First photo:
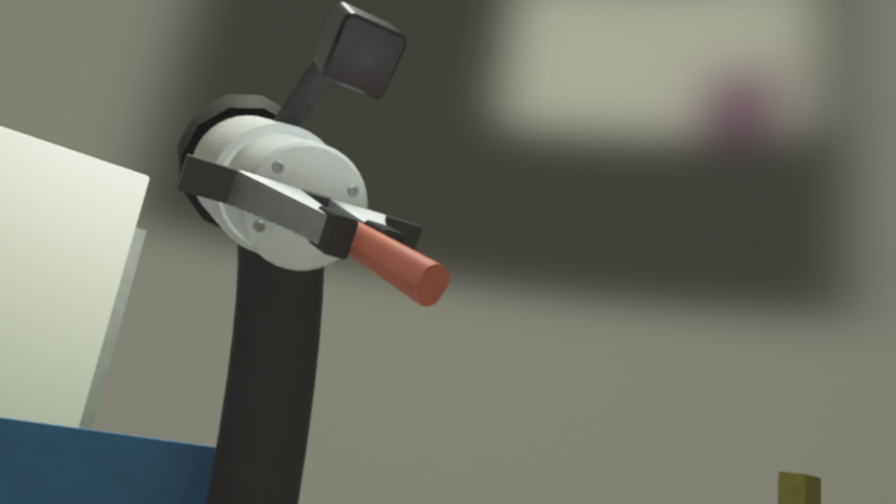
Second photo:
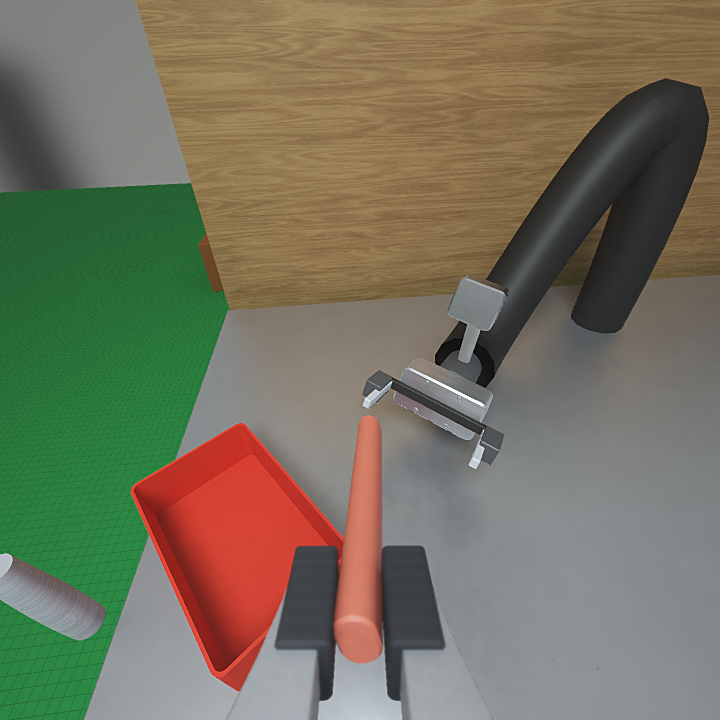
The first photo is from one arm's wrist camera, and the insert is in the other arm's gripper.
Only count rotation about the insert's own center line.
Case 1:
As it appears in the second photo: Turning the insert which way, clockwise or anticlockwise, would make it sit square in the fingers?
clockwise
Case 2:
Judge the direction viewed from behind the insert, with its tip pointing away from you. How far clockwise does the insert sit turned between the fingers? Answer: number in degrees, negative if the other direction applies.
-15
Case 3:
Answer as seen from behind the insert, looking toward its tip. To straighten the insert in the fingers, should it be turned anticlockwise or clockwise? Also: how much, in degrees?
15° clockwise
